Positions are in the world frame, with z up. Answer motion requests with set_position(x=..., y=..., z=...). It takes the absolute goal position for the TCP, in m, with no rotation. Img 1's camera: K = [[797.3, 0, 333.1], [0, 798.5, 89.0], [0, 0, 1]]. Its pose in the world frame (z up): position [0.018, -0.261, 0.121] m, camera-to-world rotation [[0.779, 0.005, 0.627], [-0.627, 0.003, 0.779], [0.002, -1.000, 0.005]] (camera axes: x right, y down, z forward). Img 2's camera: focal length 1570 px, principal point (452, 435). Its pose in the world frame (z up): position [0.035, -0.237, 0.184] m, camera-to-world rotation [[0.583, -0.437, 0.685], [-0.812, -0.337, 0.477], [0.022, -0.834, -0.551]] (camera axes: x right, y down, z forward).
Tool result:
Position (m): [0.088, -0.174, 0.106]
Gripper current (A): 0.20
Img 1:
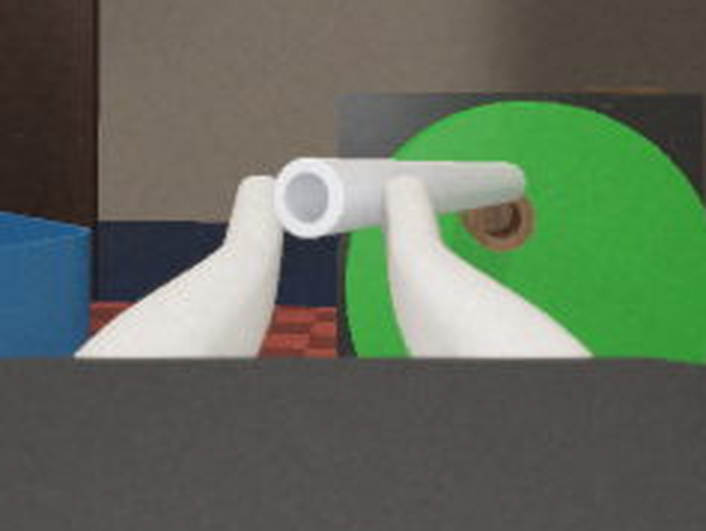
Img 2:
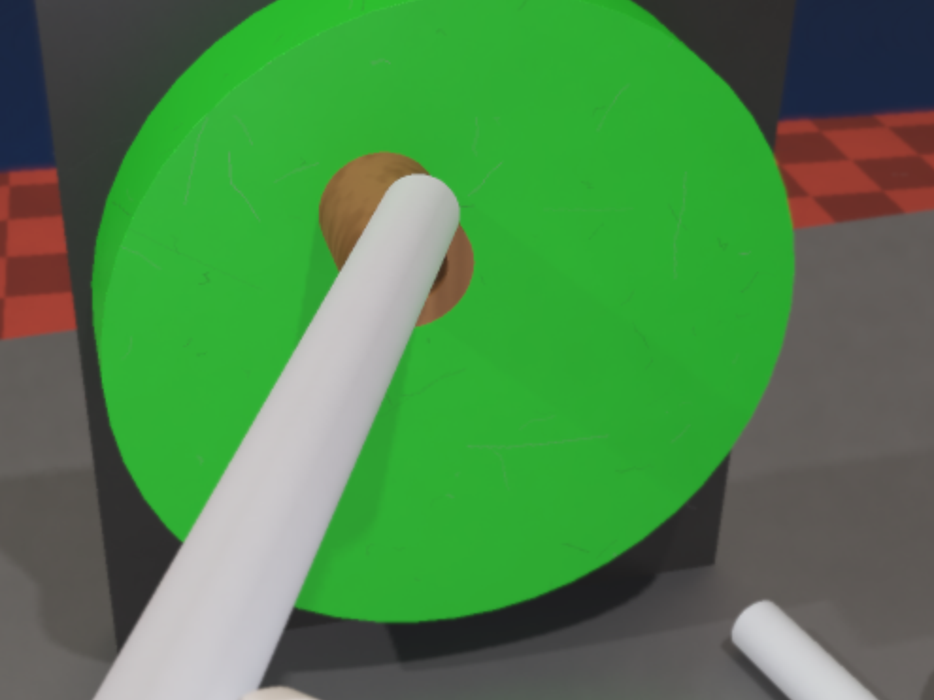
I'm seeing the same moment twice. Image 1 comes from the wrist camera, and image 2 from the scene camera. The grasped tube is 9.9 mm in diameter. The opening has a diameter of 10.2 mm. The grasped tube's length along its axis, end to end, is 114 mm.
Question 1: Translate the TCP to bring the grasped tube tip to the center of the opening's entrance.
set_position(x=0.090, y=-0.171, z=0.096)
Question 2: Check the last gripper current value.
0.20 A
